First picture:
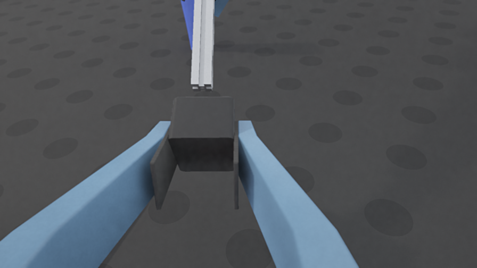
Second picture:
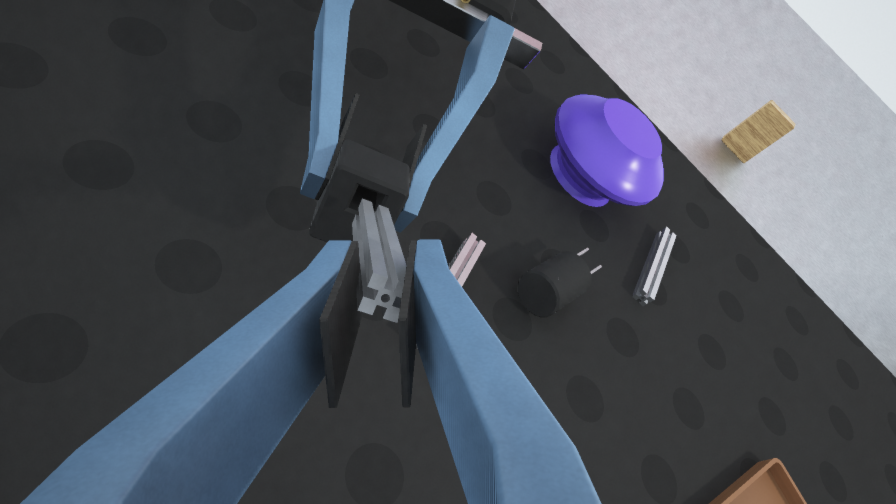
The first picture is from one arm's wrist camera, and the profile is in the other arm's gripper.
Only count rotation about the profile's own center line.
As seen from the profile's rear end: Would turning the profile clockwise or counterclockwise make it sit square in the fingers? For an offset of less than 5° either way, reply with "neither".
counterclockwise
